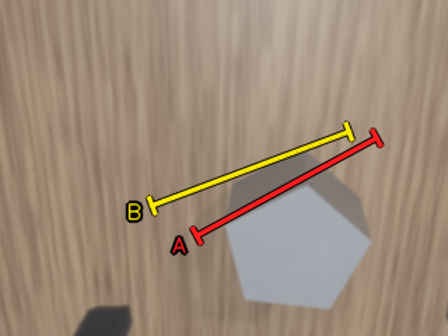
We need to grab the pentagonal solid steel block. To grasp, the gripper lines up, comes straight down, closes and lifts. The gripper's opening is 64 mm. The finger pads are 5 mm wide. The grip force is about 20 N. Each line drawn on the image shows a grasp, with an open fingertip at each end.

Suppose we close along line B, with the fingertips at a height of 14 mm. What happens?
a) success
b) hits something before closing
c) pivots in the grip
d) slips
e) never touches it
e
